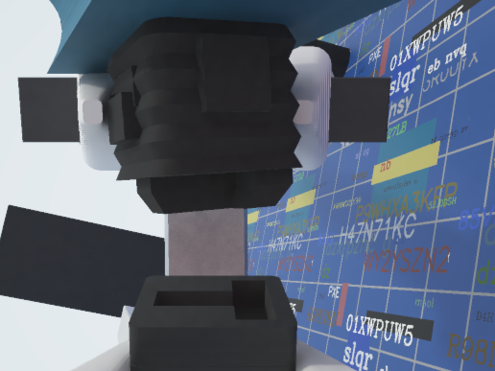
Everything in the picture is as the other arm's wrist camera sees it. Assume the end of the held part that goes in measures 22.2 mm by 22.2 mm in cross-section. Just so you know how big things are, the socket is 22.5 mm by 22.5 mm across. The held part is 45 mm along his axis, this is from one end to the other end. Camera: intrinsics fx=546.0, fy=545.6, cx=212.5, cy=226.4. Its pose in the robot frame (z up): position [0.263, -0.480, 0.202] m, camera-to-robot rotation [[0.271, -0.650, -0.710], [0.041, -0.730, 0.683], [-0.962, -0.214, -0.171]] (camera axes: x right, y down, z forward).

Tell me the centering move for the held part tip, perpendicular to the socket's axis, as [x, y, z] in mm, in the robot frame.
[-3.4, 5.5, -1.9]
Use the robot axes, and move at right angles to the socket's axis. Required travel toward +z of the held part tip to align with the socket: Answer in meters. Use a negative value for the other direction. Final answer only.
-0.0019
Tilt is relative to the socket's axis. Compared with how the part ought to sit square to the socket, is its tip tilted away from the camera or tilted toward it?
Toward it
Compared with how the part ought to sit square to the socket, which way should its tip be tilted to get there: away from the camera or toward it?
Away from the camera
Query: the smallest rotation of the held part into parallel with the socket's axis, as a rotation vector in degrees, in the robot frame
[0, 3, -8]
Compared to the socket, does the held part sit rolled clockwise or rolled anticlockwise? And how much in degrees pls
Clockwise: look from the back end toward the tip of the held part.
anticlockwise, 24°
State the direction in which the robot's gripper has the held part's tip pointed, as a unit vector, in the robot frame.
[-0.69, -0.66, -0.29]
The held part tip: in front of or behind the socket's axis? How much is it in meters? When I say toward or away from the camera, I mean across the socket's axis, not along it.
in front, 0.0066 m
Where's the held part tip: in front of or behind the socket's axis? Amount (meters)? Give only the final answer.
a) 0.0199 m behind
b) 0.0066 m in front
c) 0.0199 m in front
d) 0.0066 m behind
b
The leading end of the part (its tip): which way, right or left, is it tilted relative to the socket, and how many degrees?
Right, 4°
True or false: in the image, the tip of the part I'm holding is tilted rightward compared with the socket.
True
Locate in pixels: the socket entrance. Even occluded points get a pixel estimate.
(213, 298)
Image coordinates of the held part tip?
(206, 209)
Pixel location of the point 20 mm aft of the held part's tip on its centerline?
(198, 94)
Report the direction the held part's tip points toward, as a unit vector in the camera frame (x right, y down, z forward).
[0.07, 0.99, 0.09]
